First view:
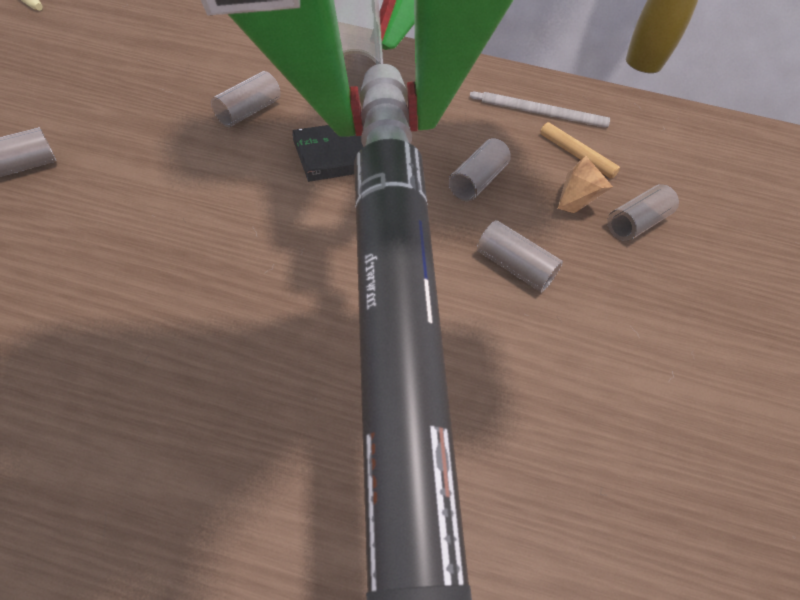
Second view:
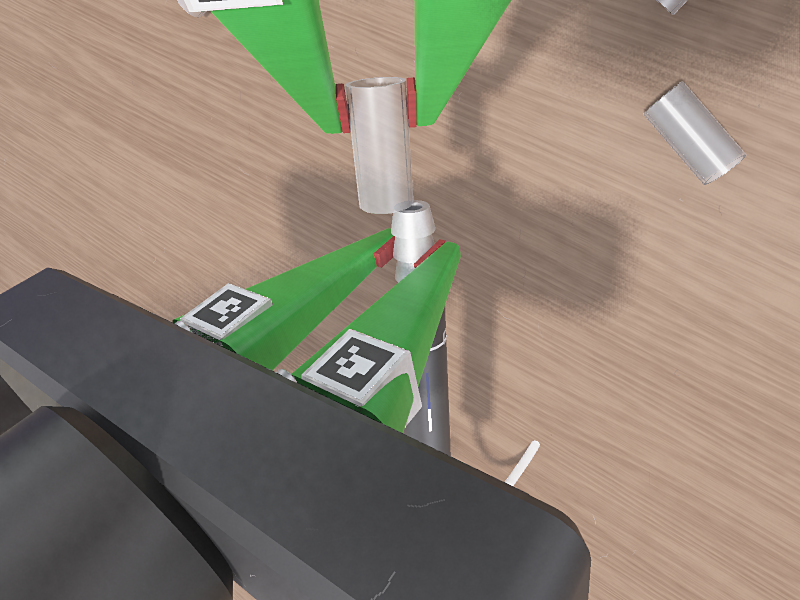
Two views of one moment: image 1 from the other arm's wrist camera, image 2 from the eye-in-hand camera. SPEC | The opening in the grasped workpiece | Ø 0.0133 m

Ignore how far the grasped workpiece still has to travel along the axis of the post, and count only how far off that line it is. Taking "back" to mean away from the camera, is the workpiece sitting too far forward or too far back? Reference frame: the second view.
too far back
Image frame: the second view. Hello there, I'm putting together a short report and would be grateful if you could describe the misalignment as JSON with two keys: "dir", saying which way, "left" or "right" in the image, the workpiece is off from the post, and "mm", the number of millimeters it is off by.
{"dir": "left", "mm": 7.0}
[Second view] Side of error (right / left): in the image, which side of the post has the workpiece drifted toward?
Left
